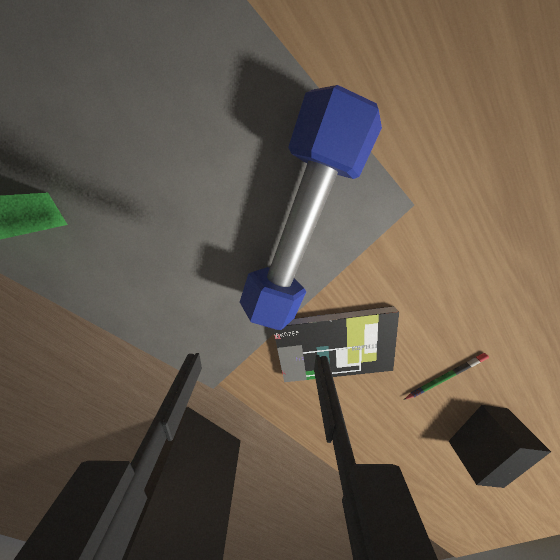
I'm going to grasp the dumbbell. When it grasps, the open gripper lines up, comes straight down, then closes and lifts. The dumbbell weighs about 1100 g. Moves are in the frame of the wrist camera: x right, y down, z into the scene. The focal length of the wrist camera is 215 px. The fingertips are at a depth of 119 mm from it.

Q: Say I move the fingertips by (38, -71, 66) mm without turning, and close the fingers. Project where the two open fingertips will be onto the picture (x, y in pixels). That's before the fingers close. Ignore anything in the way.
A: (273, 249) and (346, 251)

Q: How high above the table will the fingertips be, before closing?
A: 29 mm

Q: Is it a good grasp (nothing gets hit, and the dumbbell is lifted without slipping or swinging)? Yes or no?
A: No
